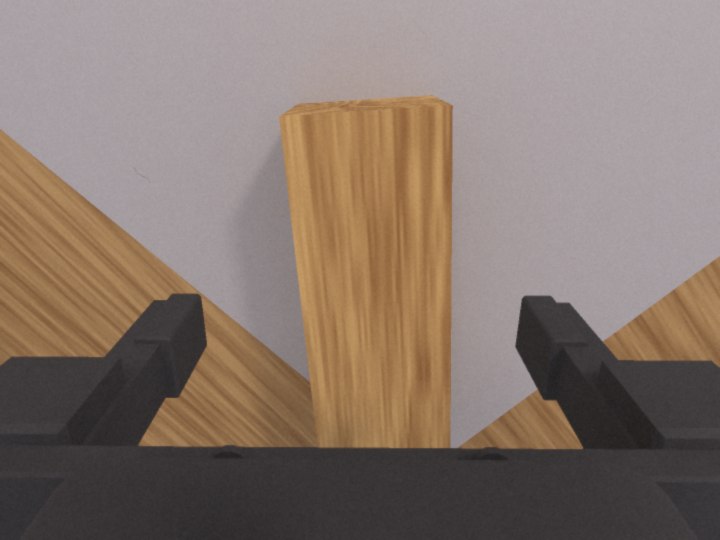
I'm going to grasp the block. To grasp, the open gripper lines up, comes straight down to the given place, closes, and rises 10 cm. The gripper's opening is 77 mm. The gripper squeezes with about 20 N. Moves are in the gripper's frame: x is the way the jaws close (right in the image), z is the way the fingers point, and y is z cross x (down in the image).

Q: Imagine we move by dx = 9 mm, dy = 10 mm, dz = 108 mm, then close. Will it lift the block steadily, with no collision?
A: Yes.

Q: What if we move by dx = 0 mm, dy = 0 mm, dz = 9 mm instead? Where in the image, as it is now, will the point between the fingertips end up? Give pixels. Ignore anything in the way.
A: (361, 304)

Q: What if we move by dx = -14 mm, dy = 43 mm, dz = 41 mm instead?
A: (320, 375)

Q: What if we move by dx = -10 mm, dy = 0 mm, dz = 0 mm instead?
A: (320, 322)

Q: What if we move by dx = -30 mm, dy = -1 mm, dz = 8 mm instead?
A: (245, 300)
